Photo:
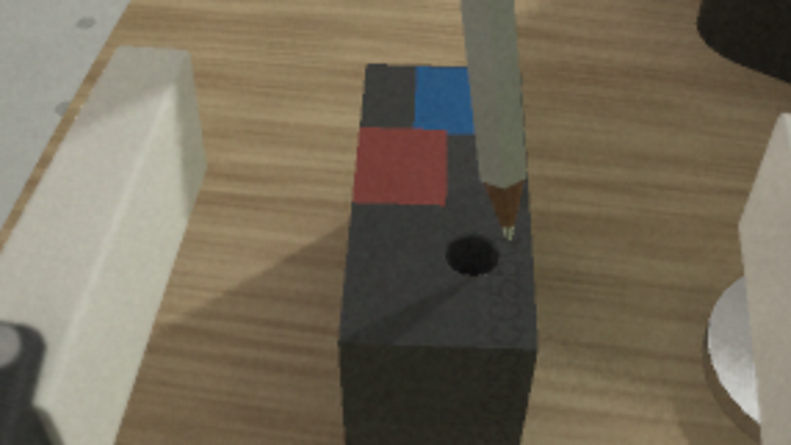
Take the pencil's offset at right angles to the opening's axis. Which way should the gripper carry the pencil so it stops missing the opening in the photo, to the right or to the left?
It should carry it to the left.
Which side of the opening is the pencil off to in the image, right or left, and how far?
Right, 6.5 mm
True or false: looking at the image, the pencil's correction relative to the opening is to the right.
False
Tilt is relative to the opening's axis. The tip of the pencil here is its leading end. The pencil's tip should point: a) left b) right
a
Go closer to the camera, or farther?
Closer.
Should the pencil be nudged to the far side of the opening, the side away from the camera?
No
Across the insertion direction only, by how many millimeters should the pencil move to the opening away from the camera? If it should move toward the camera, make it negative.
-1.0 mm
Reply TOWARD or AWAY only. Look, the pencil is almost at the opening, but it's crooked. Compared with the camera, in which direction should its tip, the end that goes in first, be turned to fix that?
AWAY
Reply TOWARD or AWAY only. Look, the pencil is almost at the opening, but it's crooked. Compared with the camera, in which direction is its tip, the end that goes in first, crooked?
TOWARD
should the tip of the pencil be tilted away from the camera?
yes
